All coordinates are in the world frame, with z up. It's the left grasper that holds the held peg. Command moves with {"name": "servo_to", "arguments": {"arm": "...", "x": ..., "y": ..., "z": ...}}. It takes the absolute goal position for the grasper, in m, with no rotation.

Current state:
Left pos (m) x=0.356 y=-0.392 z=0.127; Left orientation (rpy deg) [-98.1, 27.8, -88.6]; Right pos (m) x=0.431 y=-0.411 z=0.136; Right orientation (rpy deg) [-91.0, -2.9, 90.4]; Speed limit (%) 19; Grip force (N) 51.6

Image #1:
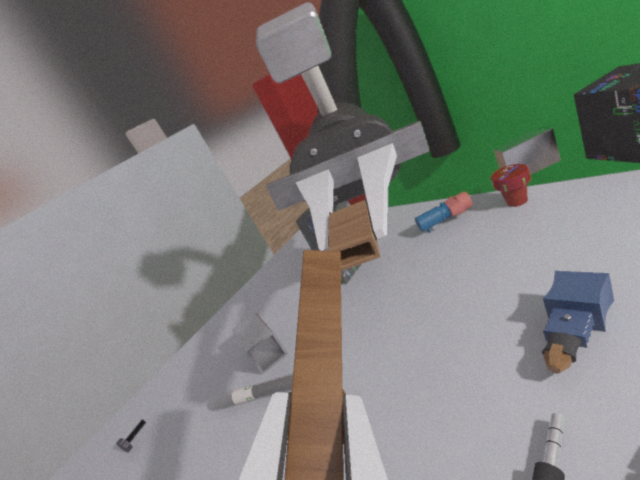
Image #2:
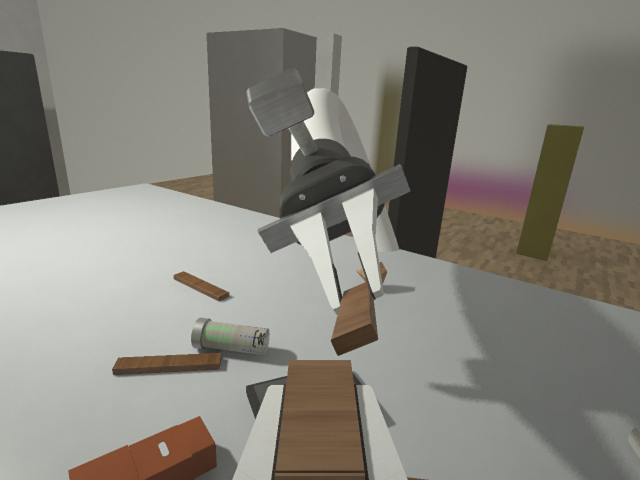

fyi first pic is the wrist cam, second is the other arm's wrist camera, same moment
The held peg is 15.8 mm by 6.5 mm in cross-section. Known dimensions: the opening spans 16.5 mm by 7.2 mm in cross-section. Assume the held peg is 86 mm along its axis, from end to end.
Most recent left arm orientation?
[-98.1, 27.8, -88.6]
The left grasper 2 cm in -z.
{"name": "servo_to", "arguments": {"arm": "left", "x": 0.356, "y": -0.392, "z": 0.107}}
